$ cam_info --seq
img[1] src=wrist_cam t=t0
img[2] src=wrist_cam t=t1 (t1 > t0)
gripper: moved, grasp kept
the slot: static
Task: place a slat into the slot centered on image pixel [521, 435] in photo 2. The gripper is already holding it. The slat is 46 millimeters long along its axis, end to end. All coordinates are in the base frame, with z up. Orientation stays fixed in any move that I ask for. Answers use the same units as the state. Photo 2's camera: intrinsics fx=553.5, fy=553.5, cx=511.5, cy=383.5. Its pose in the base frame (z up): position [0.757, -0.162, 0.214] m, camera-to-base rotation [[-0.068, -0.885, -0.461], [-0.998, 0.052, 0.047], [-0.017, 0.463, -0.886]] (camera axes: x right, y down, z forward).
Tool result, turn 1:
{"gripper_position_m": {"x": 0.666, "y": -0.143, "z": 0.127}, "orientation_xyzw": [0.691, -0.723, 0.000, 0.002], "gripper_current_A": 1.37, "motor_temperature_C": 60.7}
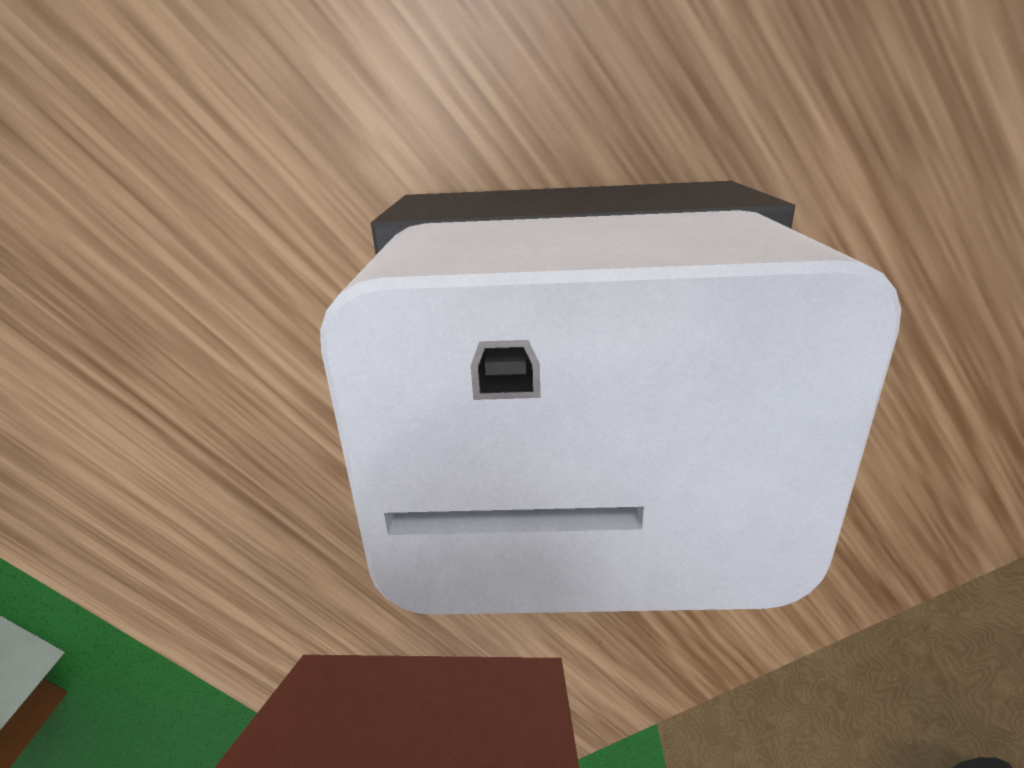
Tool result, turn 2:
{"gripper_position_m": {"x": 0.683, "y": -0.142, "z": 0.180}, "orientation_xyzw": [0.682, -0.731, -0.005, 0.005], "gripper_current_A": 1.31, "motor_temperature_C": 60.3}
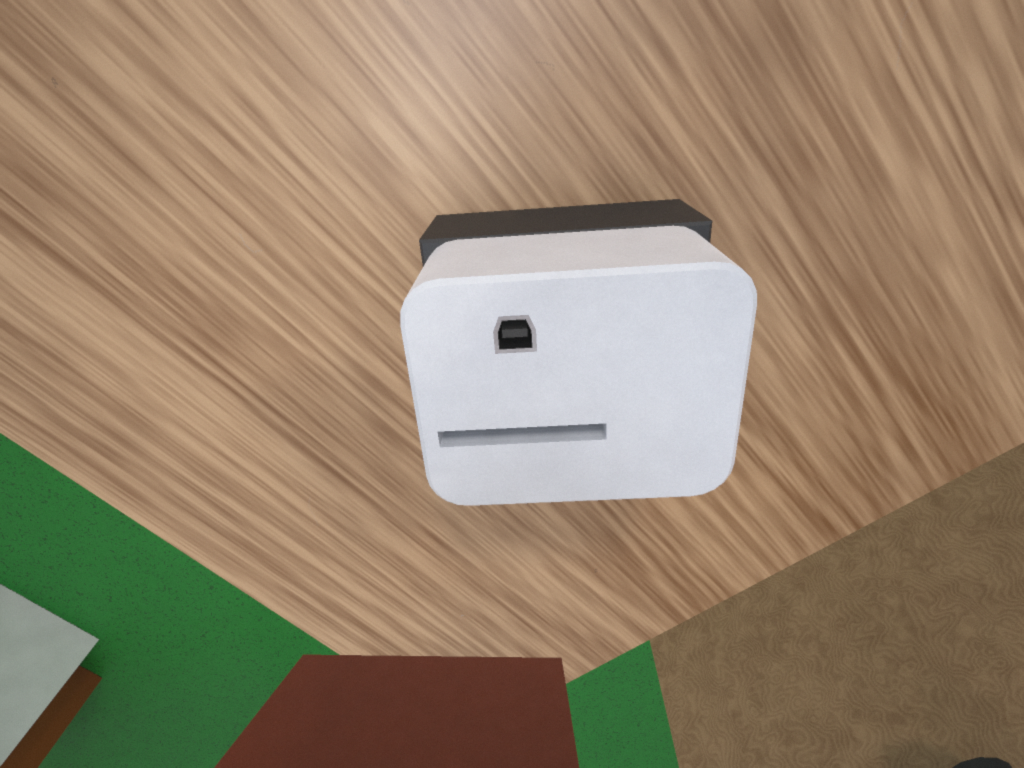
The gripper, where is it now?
{"x": 0.683, "y": -0.142, "z": 0.180}
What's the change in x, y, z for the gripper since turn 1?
{"x": 0.017, "y": 0.001, "z": 0.053}
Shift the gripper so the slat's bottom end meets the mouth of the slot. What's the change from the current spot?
{"x": 0.006, "y": -0.016, "z": -0.066}
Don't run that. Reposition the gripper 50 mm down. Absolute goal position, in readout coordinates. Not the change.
{"x": 0.683, "y": -0.142, "z": 0.130}
